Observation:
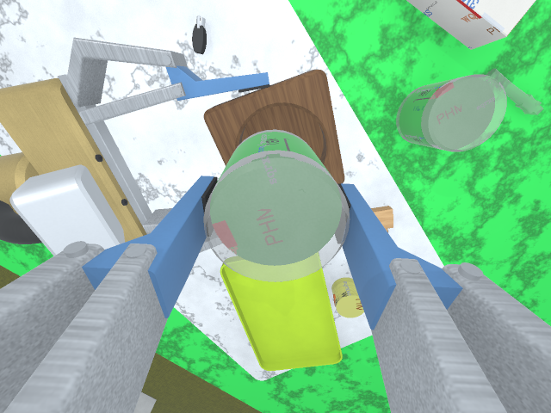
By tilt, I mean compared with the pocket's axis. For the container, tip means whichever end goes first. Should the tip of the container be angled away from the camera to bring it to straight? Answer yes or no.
no

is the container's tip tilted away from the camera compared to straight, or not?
yes

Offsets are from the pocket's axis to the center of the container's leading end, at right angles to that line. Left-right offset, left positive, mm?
5 mm

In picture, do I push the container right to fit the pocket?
Yes

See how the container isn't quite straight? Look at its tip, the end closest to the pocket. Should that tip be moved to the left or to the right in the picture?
Right

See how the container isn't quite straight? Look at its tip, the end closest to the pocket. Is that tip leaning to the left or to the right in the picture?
Left

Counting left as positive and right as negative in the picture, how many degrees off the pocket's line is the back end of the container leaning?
-3.3°

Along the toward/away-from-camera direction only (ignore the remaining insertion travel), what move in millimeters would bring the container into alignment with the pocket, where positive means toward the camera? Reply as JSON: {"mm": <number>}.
{"mm": 6}

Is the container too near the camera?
No

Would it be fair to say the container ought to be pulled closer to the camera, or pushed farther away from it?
pulled
